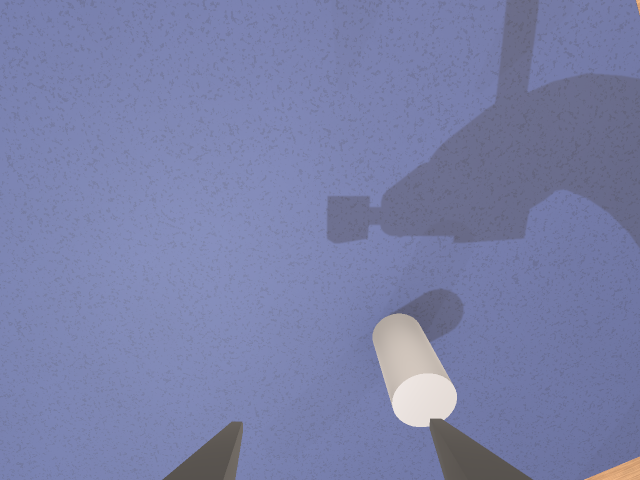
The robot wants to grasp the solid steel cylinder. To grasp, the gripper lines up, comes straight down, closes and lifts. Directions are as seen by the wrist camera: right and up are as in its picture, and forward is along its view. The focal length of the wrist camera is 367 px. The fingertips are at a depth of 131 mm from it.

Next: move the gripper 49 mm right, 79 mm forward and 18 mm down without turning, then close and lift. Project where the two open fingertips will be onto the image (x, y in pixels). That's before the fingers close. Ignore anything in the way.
[357, 386] and [473, 385]

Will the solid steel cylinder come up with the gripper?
Yes.

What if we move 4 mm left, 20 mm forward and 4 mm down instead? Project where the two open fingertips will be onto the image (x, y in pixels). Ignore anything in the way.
[243, 410] and [406, 408]

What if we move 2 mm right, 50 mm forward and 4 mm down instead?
[267, 382] and [403, 380]

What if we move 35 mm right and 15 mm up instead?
[342, 382] and [527, 379]

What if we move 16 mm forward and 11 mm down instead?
[251, 433] and [417, 430]
